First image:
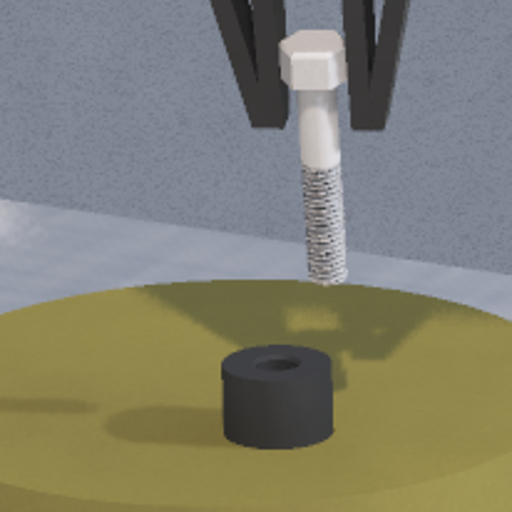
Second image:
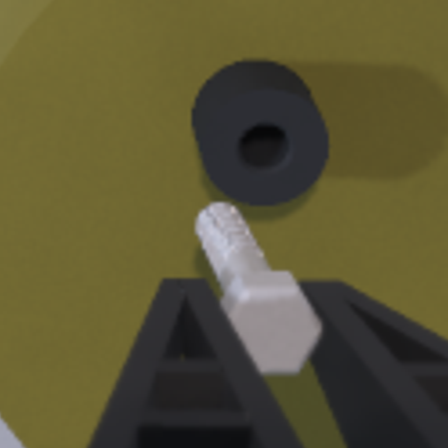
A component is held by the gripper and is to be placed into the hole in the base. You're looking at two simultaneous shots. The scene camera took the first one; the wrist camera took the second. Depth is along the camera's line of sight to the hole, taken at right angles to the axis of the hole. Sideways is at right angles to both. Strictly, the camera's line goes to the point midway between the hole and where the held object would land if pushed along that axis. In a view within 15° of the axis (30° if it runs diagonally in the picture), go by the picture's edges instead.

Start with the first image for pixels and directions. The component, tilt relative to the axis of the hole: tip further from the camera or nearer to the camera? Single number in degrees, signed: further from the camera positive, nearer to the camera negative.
9

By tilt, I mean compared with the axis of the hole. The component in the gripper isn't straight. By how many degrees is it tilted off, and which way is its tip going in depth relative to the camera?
9°, tip away from the camera

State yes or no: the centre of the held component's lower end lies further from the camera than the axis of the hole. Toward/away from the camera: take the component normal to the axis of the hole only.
yes

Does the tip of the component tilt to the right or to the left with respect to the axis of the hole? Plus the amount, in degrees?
right, 2 degrees

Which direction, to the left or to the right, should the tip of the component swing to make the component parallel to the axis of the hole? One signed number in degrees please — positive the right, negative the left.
-2
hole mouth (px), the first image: (276, 362)
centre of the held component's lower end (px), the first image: (328, 277)
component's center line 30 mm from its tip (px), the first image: (314, 58)
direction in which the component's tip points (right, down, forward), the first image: [0.11, 0.90, 0.42]
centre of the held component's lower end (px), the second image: (219, 224)
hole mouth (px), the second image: (265, 148)
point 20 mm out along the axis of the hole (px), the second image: (297, 229)
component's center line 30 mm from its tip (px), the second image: (268, 324)
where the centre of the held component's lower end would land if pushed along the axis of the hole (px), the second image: (207, 184)
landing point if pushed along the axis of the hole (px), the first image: (329, 353)
